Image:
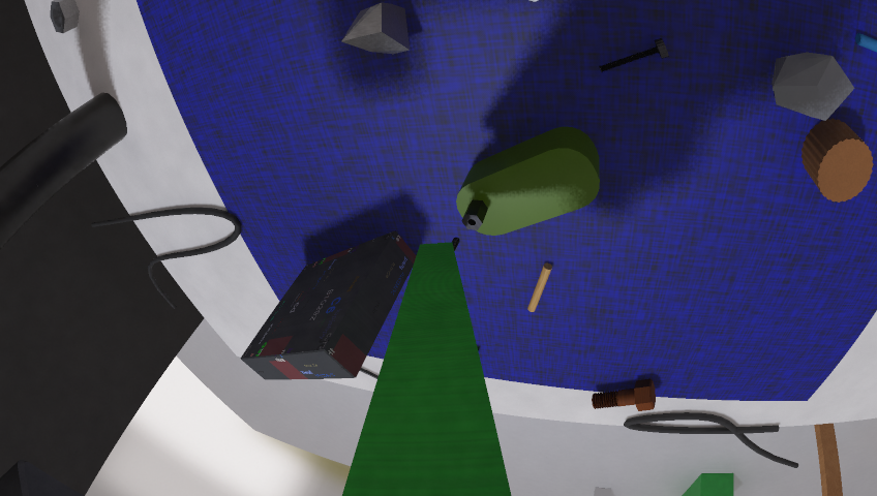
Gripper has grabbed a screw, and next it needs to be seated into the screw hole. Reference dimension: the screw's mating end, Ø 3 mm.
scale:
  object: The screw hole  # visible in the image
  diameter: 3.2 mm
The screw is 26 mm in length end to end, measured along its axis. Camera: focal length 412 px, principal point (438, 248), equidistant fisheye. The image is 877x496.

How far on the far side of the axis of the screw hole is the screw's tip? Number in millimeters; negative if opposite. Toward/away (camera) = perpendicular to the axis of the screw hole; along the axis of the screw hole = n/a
6.9
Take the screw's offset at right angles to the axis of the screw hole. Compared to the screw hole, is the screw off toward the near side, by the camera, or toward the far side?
Toward the far side, 6.9 mm.
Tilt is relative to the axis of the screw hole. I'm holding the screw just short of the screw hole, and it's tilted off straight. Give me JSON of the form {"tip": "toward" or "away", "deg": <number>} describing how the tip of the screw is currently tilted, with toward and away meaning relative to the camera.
{"tip": "away", "deg": 20}
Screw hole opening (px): (471, 222)
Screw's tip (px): (456, 240)
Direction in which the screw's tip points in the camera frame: [0.24, -0.37, 0.90]
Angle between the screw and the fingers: 23°
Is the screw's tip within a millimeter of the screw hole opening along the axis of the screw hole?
No
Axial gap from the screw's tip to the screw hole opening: 6.0 mm
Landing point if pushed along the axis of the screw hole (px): (460, 231)
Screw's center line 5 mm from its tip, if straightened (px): (453, 248)
